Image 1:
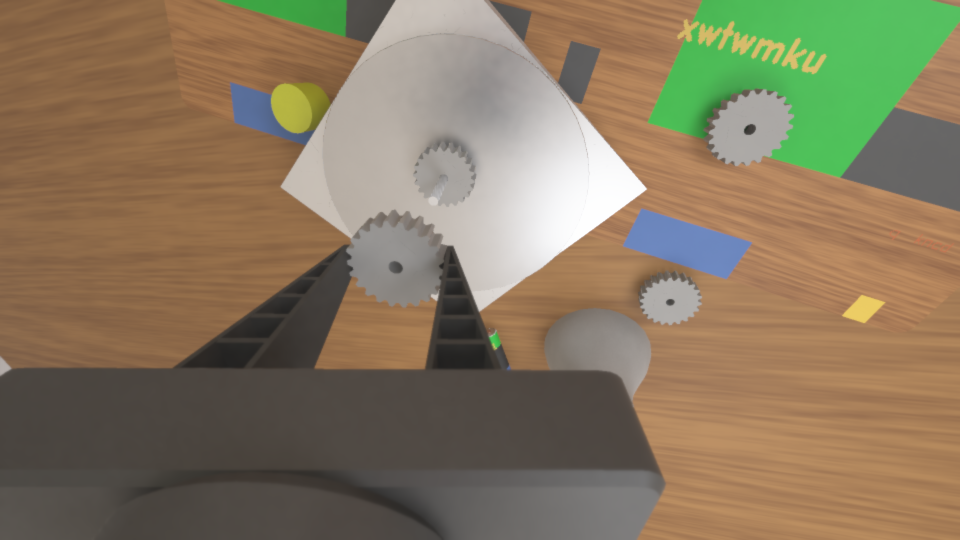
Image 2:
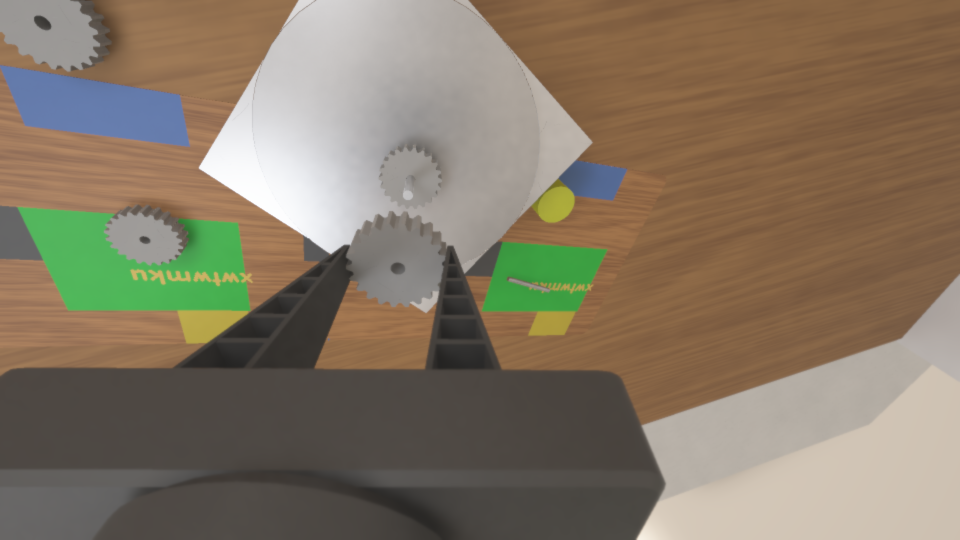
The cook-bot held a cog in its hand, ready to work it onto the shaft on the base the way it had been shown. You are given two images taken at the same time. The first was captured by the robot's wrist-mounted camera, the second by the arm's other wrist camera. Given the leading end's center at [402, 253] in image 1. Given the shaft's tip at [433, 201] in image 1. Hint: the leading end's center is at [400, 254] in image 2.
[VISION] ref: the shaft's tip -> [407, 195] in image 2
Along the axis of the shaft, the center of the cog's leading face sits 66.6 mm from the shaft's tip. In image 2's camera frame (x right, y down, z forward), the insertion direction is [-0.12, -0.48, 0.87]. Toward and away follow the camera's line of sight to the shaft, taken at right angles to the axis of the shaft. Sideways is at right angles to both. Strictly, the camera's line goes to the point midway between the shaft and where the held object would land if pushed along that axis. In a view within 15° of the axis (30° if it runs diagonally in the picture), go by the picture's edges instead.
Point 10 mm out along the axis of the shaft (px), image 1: [429, 208]
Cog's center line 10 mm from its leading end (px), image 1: [396, 265]
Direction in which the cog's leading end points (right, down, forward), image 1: [0.07, -0.52, 0.85]
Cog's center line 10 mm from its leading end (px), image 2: [398, 266]
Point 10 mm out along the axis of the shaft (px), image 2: [406, 200]
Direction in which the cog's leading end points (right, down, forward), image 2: [-0.09, -0.56, 0.83]
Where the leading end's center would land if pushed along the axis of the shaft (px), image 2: [408, 205]
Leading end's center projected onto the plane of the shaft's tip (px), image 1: [433, 191]

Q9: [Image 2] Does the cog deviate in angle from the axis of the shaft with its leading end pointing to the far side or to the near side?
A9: Near side

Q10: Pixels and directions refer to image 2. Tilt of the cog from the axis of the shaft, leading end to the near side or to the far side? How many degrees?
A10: Near side, 5°

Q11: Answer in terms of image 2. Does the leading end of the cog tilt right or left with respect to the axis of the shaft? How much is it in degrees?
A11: 0°

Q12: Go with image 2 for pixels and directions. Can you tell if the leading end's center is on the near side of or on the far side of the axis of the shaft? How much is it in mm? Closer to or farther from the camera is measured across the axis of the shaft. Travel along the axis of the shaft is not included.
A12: Far side, 6 mm
